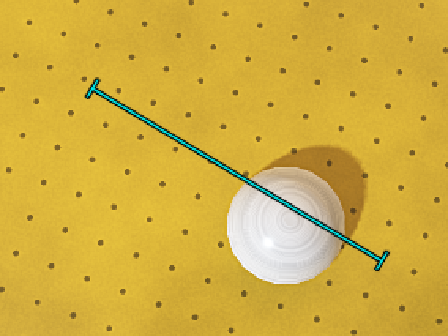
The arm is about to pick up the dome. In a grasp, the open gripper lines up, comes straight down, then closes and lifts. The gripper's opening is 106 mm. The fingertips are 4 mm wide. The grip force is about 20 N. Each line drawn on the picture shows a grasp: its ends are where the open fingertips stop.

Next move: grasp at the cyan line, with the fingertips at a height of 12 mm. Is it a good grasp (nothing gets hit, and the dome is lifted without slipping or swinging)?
No
